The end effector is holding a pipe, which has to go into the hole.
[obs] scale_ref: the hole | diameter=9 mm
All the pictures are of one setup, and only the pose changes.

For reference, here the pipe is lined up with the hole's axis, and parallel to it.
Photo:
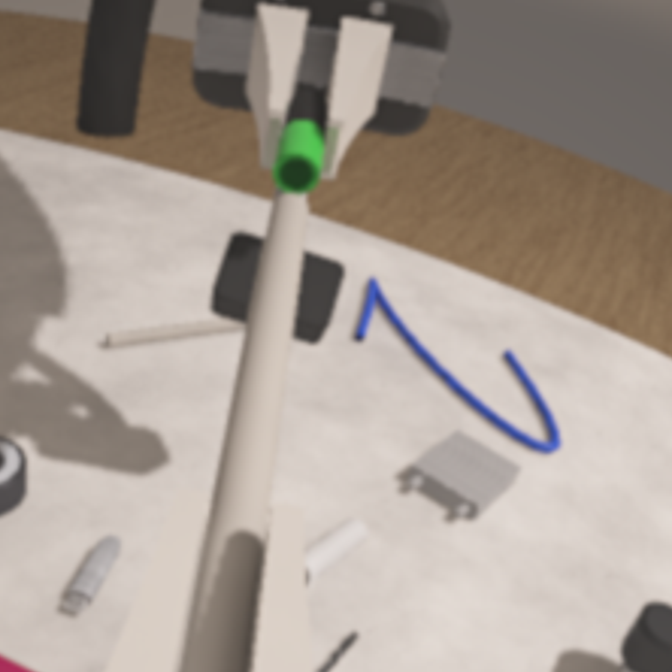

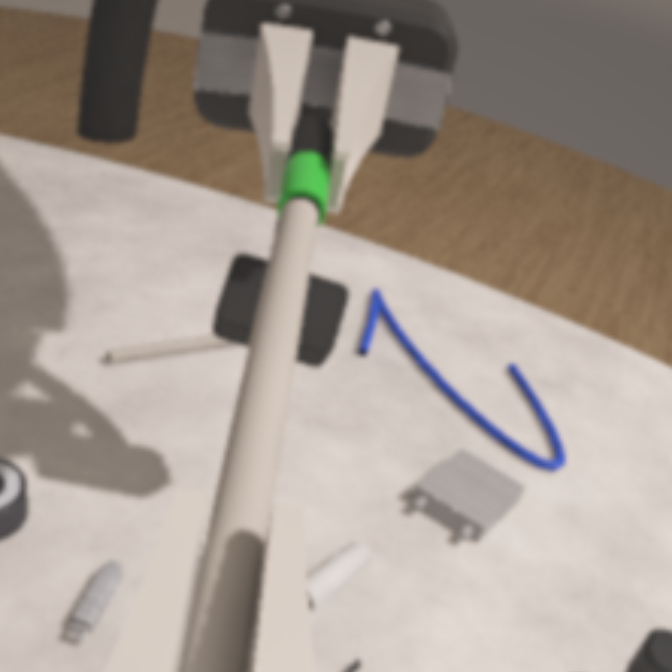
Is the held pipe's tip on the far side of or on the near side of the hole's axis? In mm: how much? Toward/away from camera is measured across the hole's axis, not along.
Near side, 4 mm
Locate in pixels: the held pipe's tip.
[299, 215]

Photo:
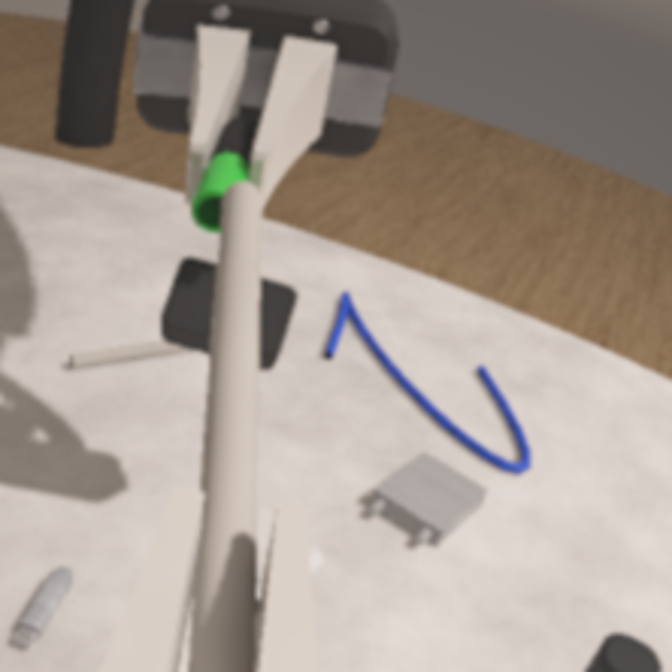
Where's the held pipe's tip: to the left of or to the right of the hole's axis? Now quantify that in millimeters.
Right, 5 mm
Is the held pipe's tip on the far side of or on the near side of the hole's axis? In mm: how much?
Near side, 10 mm
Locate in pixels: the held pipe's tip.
[242, 198]

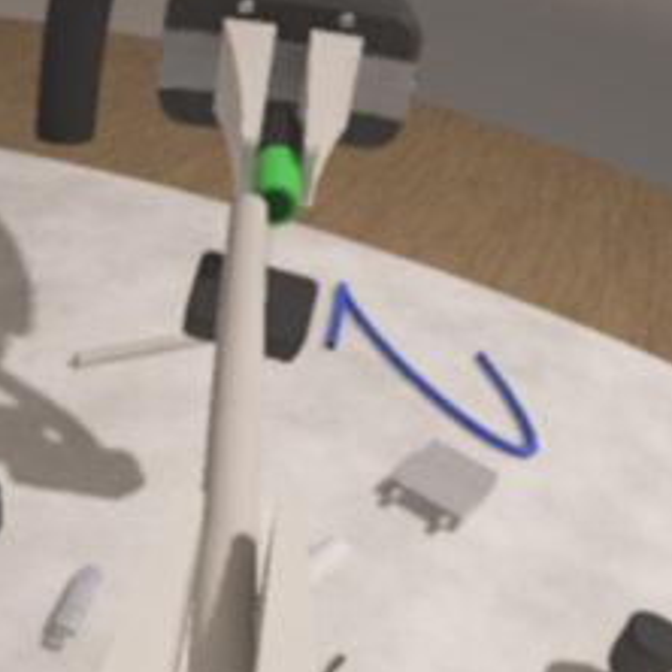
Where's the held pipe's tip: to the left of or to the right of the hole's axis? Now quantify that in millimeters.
Left, 6 mm
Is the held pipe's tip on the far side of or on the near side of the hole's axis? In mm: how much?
Near side, 3 mm
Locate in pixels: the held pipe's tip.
[248, 210]

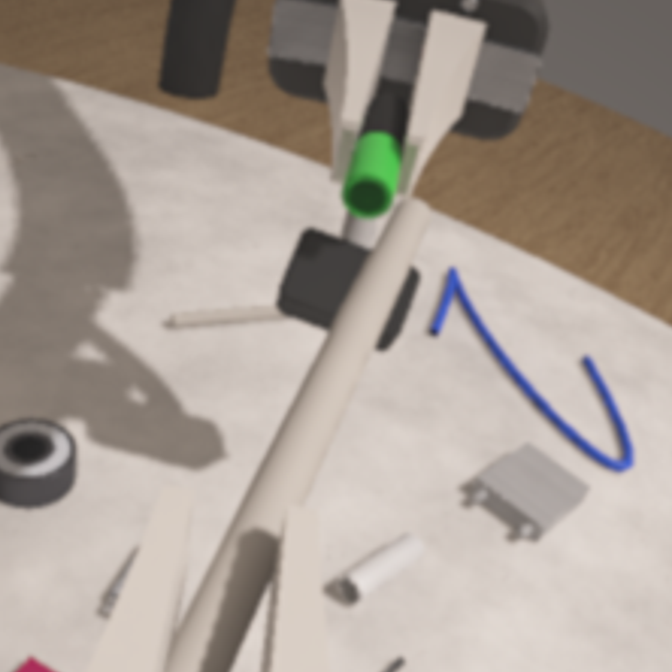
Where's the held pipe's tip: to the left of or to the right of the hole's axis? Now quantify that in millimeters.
Right, 11 mm
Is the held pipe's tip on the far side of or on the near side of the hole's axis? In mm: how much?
Far side, 1 mm
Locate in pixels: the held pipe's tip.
[412, 214]

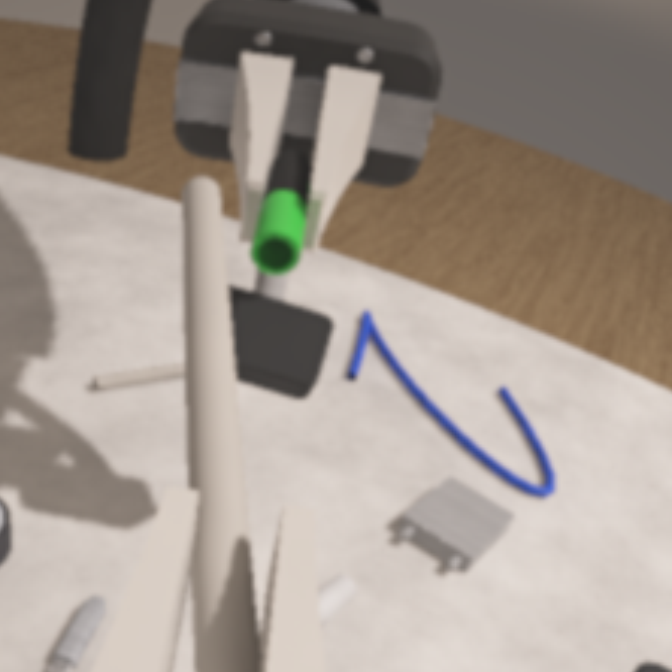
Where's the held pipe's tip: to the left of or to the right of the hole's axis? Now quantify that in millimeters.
Left, 21 mm
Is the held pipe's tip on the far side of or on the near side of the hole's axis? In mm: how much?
Near side, 11 mm
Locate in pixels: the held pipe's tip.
[200, 193]

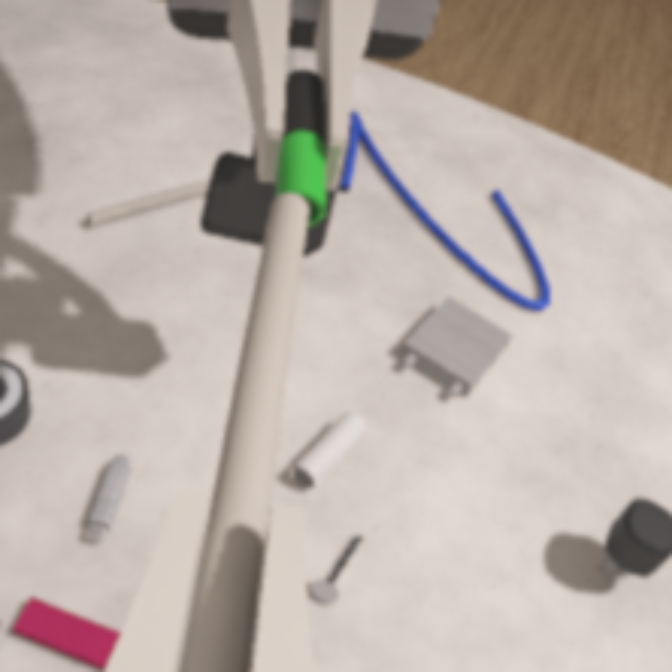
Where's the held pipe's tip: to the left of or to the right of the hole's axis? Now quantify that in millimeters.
Left, 3 mm
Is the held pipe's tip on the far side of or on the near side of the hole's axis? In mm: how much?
Near side, 7 mm
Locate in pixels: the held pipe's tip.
[289, 210]

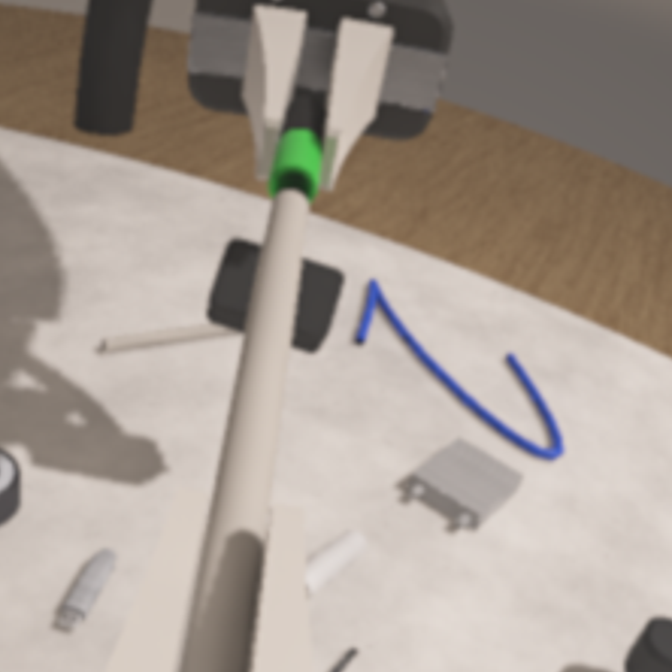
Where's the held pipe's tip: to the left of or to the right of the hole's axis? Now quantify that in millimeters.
0 mm
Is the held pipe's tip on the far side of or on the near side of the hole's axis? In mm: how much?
0 mm
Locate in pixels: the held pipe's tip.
[289, 207]
